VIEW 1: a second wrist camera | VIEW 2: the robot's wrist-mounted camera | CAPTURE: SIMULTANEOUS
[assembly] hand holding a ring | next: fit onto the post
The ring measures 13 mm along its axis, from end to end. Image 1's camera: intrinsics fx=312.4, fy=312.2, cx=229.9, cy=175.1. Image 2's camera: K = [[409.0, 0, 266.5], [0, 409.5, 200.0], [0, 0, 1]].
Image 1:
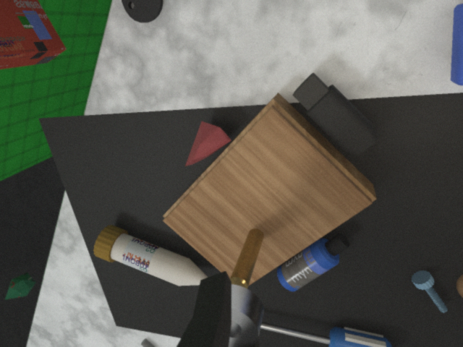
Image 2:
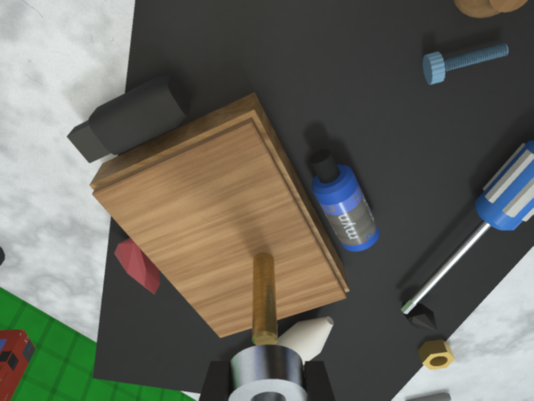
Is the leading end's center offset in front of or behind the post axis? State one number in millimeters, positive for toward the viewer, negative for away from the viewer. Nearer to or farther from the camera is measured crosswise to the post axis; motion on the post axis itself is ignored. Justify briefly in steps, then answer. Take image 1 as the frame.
Image 1: leading end at (236, 304), post at (237, 286)
Image 2: leading end at (265, 366), post at (264, 341)
Let g be the gap along the axis, d the offset away from image 1's camera, and s the offset to the right in image 1
s ≈ 2.4 mm
In image 1 it looks 8.1 mm out along the axis: 0.73 g + 0.68 d - 0.01 s = 8.1
In image 2 it looks 0.2 mm across the axis (right is positive): 0.79 d + 0.62 s = 0.2
Solving: g = 12.6 mm, d = -1.6 mm
Final answer: 1.6
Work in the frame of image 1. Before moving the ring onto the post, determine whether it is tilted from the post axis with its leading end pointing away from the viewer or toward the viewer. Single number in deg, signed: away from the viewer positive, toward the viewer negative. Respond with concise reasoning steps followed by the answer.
Leading end at (236, 304)
10 mm back along its center line: (230, 322)
If it were straight, that would be at (230, 321)
The difference has a component of 0.5 px away from the viewer
At about 1.43 px/mm, that's 0.5 / 1.43 = 0.3 mm
Its tail end leans asin(0.3 / 10) = 2° that way, so its leading end points toward the viewer
Final answer: -2
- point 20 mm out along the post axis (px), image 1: (226, 317)
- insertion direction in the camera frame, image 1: [0.28, -0.42, 0.86]
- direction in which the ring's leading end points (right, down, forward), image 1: [0.27, -0.45, 0.85]
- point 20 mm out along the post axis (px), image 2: (265, 389)
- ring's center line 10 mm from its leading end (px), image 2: (267, 392)
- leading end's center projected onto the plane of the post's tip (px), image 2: (265, 337)
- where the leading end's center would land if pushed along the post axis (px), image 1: (242, 286)
